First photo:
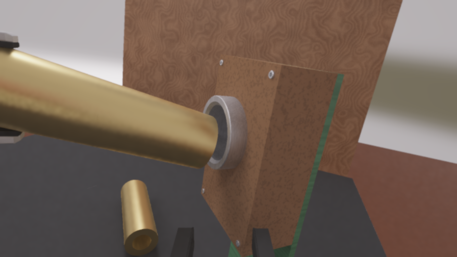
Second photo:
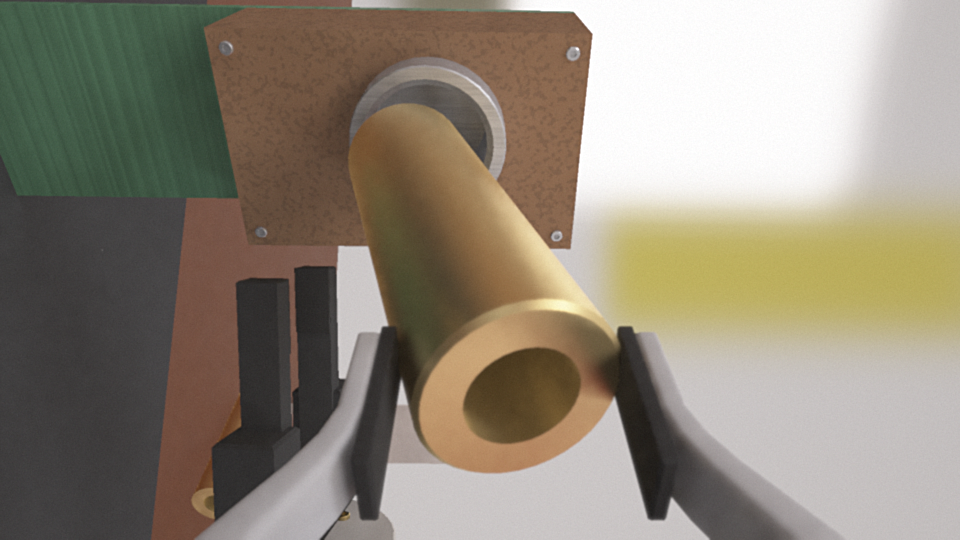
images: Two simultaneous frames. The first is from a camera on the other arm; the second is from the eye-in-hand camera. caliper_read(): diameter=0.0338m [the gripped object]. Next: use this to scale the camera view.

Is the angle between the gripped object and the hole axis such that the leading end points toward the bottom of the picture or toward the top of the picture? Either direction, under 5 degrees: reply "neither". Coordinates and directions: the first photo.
Down

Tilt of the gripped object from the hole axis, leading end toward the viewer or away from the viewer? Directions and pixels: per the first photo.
Away

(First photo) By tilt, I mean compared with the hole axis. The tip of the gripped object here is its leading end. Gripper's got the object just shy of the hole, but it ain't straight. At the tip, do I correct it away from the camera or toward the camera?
Toward

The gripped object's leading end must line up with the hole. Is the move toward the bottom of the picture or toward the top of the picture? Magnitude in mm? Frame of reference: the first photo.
5.8 mm up

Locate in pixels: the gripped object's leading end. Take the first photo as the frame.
(203, 141)

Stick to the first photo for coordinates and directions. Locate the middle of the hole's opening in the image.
(213, 132)

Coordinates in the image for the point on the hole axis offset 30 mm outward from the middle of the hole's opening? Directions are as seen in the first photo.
(166, 132)

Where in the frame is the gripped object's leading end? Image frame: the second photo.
(407, 161)

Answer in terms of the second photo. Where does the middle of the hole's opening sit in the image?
(427, 146)

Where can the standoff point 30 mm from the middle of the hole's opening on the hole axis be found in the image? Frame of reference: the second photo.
(418, 186)

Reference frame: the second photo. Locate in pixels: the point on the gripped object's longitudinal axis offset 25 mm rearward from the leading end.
(423, 195)

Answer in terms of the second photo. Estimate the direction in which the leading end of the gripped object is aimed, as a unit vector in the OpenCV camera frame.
[-0.27, -0.49, 0.83]

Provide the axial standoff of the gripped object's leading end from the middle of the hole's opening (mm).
6.9

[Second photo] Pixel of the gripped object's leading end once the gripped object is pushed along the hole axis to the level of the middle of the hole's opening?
(409, 153)

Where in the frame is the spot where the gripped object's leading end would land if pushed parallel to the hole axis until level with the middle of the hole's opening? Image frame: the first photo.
(213, 141)

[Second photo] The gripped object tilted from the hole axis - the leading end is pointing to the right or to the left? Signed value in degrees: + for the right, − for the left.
-15

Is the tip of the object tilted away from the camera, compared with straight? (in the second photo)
Yes

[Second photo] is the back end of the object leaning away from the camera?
no
